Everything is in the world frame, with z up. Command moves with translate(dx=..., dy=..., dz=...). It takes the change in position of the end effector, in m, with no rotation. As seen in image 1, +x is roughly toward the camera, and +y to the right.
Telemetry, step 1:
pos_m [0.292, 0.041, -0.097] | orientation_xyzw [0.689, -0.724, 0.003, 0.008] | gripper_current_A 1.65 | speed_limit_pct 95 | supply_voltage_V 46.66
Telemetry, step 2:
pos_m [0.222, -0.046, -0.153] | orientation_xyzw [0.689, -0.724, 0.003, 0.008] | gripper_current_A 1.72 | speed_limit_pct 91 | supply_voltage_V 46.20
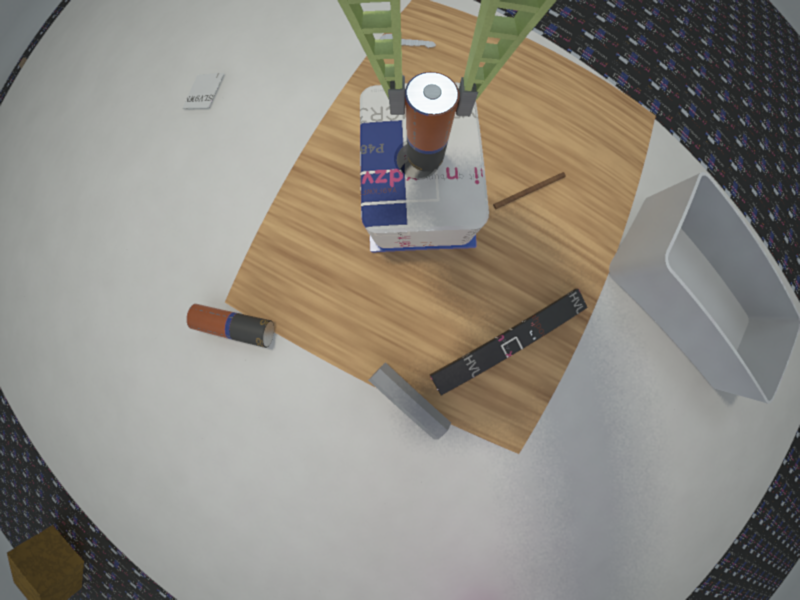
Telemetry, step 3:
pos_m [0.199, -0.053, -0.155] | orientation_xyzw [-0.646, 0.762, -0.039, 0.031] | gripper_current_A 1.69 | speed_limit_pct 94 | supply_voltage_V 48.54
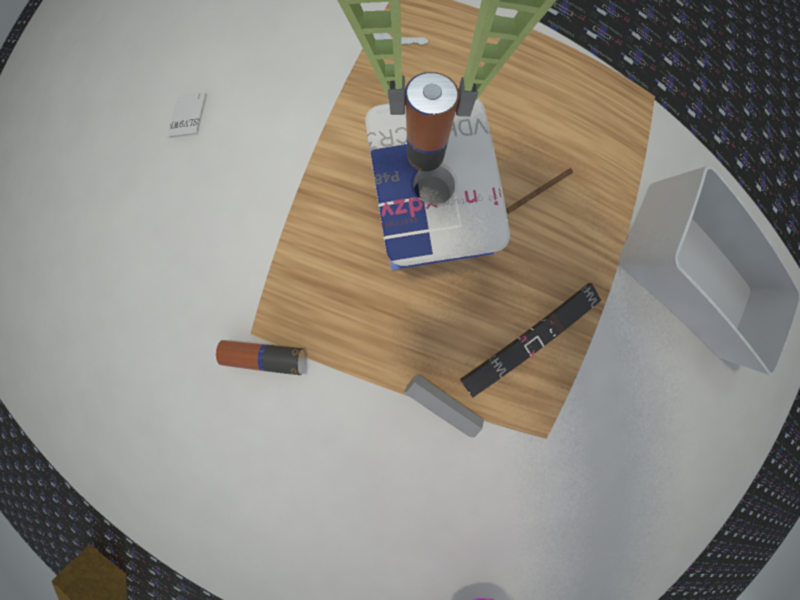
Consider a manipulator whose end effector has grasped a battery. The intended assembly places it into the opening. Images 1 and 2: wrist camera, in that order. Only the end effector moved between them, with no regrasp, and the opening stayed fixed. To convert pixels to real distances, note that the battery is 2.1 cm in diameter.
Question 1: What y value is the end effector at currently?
-0.053 m
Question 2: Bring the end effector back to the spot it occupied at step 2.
translate(dx=0.023, dy=0.007, dz=0.002)
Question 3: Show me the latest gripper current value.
1.69 A
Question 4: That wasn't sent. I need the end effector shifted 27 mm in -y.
translate(dx=0.000, dy=-0.027, dz=0.000)
